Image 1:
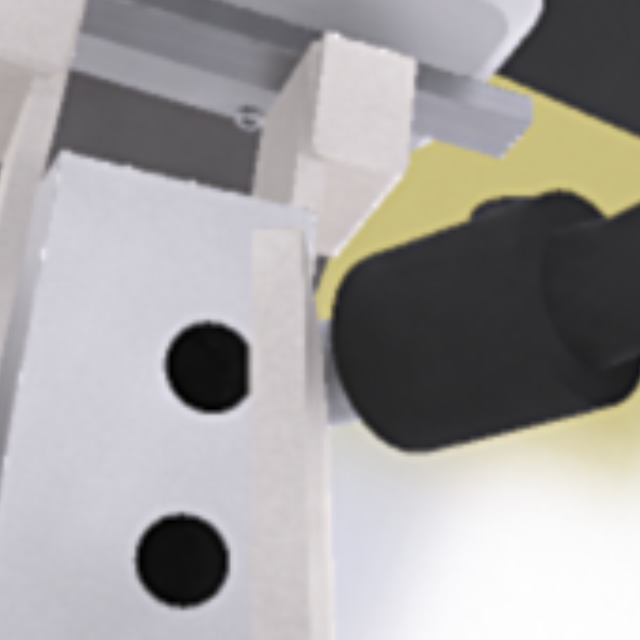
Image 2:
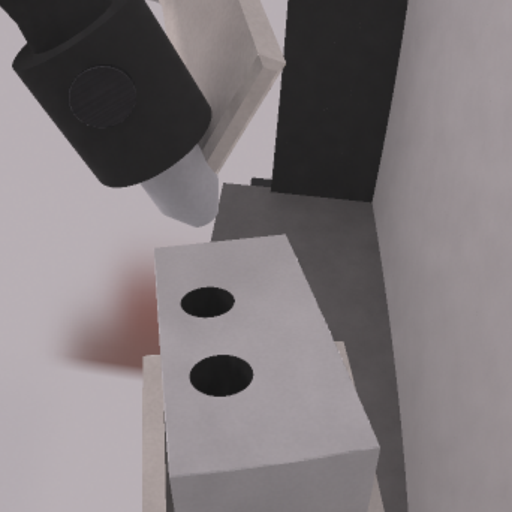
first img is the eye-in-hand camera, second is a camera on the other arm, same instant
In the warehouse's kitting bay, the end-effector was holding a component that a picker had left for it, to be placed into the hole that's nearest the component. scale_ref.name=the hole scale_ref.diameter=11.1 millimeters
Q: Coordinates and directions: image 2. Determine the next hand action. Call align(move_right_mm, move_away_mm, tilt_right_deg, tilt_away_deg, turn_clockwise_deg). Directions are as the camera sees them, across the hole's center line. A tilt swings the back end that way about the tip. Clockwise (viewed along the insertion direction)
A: align(1.1, -5.7, 25, 12, 0)
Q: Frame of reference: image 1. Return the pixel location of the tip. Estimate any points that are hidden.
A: (283, 386)
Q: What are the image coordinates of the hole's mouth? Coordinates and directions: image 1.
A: (210, 367)
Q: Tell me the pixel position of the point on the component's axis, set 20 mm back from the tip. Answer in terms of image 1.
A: (437, 342)
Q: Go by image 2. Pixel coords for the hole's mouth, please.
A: (221, 374)
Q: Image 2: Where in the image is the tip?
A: (204, 215)
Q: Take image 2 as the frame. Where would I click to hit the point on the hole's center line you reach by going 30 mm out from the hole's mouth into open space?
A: (211, 220)
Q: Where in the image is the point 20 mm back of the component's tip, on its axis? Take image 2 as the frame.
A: (137, 118)
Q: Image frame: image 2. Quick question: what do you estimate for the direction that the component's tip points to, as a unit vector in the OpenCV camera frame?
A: [0.47, 0.67, 0.57]
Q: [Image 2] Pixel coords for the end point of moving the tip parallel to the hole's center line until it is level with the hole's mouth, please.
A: (213, 354)
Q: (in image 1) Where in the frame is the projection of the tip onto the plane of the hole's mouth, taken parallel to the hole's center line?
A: (209, 416)
